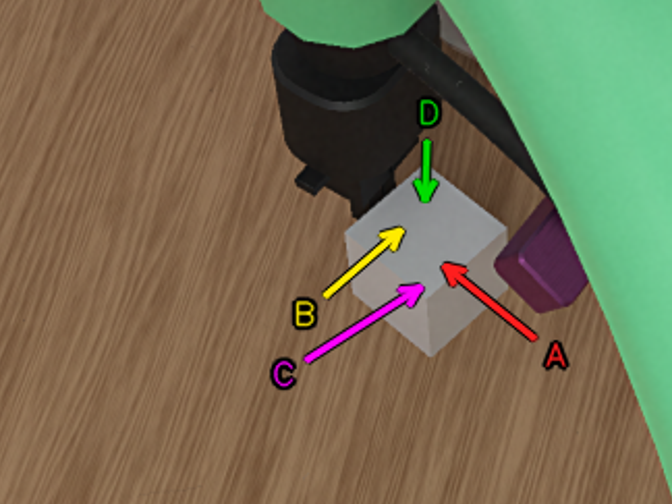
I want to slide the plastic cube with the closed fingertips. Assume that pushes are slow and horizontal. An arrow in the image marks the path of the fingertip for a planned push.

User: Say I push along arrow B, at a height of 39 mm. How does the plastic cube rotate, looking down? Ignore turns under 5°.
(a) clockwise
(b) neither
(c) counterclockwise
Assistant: a
